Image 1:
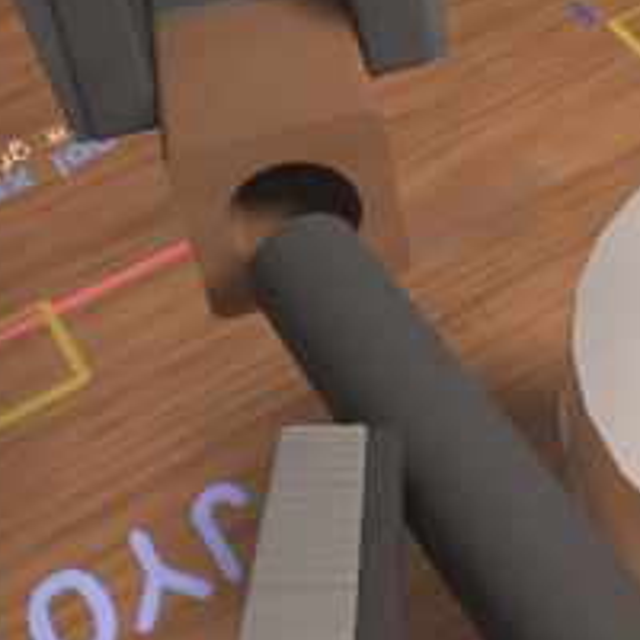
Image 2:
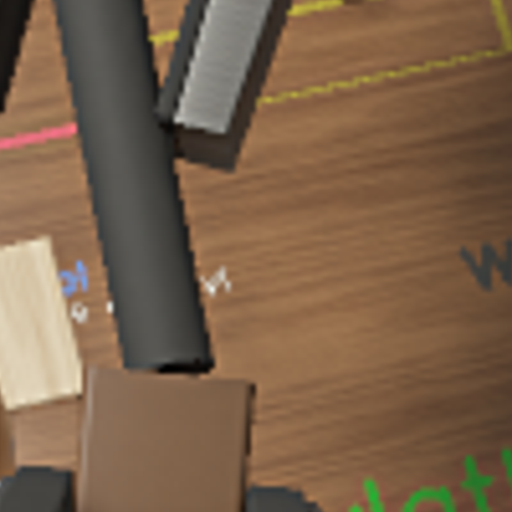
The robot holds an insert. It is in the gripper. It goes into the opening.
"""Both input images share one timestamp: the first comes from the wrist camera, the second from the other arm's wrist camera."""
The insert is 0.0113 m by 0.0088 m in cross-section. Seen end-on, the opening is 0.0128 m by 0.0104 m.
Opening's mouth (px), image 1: [294, 218]
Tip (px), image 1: [304, 265]
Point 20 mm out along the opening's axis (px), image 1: [326, 364]
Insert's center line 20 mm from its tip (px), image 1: [401, 396]
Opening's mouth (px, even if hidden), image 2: [168, 394]
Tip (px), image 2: [170, 374]
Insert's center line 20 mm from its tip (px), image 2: [140, 217]
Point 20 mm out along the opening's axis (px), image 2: [182, 230]
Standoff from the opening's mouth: 3 mm
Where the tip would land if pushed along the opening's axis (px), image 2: [168, 400]
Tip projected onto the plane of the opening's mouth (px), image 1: [299, 243]
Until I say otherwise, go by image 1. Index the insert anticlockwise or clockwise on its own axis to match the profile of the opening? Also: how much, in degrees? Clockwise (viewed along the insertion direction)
8° anticlockwise
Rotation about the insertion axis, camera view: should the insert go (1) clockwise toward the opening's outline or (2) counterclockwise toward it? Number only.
2
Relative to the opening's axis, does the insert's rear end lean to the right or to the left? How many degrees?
16° right
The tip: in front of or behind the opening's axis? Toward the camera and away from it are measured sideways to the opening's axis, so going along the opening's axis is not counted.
Behind
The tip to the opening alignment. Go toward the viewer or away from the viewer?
Toward
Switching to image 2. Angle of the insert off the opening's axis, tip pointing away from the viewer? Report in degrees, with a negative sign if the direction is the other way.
-1
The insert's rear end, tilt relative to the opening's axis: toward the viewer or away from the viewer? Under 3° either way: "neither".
neither
